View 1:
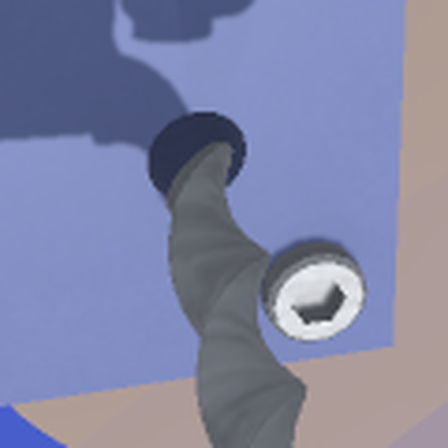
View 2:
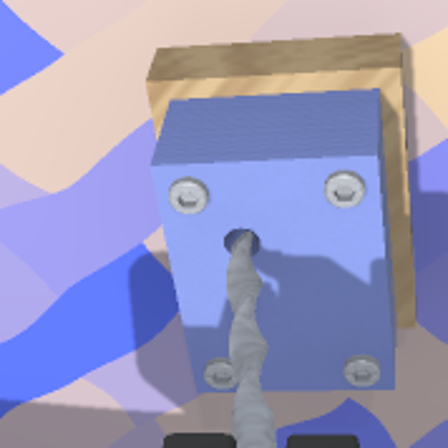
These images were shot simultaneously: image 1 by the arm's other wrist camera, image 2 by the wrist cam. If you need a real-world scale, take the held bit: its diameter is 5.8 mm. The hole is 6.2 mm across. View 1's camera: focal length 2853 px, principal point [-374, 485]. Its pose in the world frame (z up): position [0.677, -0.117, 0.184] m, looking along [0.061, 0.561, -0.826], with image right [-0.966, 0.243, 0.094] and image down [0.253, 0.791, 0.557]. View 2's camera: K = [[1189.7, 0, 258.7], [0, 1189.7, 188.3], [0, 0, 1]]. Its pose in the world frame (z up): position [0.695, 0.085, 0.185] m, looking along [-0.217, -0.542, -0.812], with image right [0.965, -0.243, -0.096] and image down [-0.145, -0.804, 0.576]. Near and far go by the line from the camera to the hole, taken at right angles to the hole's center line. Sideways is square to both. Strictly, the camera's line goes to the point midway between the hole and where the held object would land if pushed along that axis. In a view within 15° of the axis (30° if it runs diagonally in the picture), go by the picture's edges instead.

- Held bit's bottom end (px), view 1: [199, 178]
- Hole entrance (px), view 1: [196, 157]
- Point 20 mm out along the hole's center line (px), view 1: [289, 323]
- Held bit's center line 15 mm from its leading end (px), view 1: [229, 301]
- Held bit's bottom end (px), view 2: [241, 244]
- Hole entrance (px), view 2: [242, 243]
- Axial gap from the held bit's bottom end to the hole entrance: 0.0013 m
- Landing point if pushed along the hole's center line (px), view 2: [242, 239]
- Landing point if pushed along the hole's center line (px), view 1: [193, 168]
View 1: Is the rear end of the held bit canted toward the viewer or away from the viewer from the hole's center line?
Toward
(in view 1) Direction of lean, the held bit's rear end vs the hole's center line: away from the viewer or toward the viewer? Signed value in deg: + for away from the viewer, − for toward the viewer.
-5
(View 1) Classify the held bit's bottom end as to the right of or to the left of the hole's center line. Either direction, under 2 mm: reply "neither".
neither
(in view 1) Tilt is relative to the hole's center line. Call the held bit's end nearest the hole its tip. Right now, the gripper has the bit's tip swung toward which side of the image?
Right
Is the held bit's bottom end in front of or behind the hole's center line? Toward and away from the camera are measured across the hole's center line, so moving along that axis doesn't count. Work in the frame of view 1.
Behind
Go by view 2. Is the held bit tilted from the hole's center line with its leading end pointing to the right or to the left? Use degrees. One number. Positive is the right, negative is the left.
-8
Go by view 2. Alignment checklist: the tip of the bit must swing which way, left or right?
right
